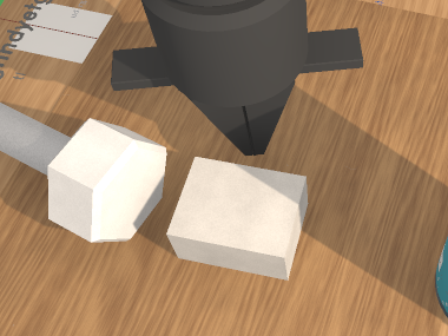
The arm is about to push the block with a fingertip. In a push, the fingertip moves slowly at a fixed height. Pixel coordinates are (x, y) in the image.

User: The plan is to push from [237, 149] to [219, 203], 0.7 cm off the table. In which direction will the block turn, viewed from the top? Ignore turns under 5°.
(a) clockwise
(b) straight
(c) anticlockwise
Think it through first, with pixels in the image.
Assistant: In the image, it goes mostly down.
The center of mass is at [241, 218]. Projected to the push's height, it's at [242, 224].
The push's line passes left of the center of mass.
Pushing down, left of the center of mass, turns it counterclockwise.
Answer: c
